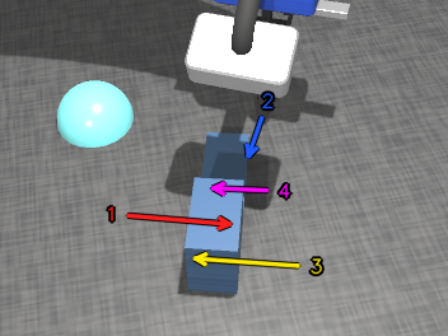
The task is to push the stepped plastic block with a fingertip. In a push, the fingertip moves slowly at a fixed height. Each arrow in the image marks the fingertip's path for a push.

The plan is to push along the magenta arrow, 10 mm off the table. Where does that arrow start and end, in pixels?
From (267, 190) to (213, 188)

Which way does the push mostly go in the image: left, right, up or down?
left

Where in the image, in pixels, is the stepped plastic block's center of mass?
(218, 219)

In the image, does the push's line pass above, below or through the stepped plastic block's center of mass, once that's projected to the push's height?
Above it

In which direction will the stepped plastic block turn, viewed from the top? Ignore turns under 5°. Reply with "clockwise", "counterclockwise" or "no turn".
counterclockwise
